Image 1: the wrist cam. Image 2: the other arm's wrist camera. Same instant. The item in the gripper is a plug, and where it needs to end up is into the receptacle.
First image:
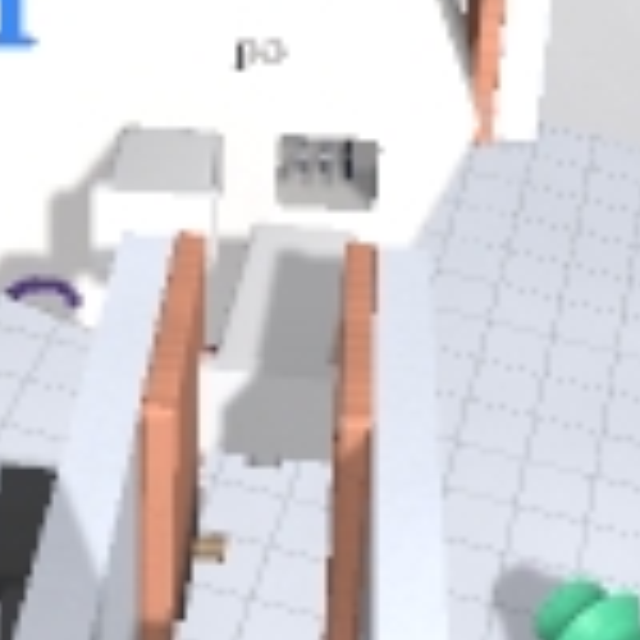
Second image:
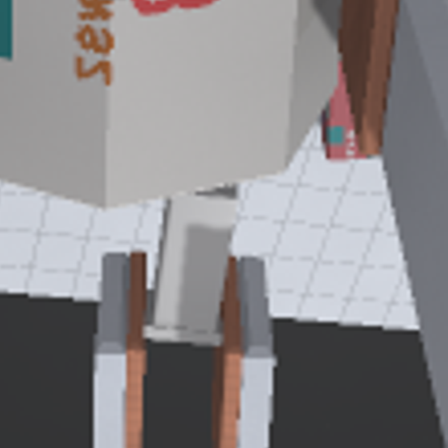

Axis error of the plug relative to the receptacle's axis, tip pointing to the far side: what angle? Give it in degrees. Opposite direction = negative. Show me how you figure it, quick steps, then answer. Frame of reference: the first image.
If it were straight, the plug would be seen about 26° from end-on
It's seen about 30° from end-on
Its back end leans 30 - 26 = 4° to the far side, so its tip points to the near side
Answer: -4

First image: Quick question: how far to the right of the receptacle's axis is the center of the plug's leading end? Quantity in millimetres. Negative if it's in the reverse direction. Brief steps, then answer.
Tip at (304, 259), receptacle at (327, 173)
Gap along the axis ≈ 15.9 mm
Pushed straight in, it lands at (310, 180)
Its miss has a component of 16.2 px left
Scale that way ≈ 11.42 px/mm
Offset = 16.2 / 11.42 = 1.4 mm
Answer: -1.4

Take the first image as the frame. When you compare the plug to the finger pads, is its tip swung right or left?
right

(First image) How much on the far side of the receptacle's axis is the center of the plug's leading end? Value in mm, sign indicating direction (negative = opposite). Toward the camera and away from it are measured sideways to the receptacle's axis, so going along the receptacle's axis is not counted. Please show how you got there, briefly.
The first image: tip at (304, 259), receptacle at (327, 173)
The second image: tip at (204, 177), receptacle at (222, 66)
Let g be the gap along the axis, d the offset away from the first image's camera, and s the offset to the right in the first image
s ≈ -1.4 mm
In the first image it looks 7.0 mm out along the axis: 0.4 g + 0.92 d + 0.01 s = 7.0
In the second image it looks 13.7 mm out along the axis: 0.88 g - 0.47 d - 0.04 s = 13.7
Solving: g = 15.9 mm, d = 0.7 mm
Answer: 0.7
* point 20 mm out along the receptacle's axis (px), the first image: (320, 275)
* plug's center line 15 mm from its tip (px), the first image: (280, 357)
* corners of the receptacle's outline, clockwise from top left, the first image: (278, 134), (379, 140), (375, 212), (274, 206)
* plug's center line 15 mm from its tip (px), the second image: (189, 274)
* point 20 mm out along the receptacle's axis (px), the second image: (214, 209)
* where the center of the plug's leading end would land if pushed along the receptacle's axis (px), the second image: (210, 63)
